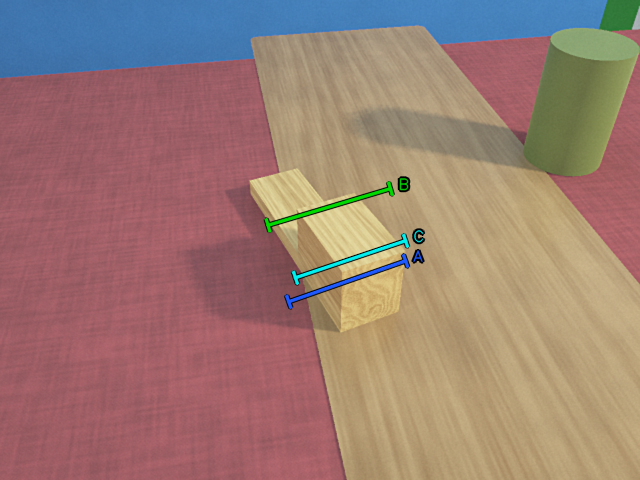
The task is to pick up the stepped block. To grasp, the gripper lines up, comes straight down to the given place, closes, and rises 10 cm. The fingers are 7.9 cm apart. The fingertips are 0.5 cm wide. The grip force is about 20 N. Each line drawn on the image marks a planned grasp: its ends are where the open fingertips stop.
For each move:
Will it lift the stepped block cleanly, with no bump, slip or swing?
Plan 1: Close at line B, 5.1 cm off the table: No.
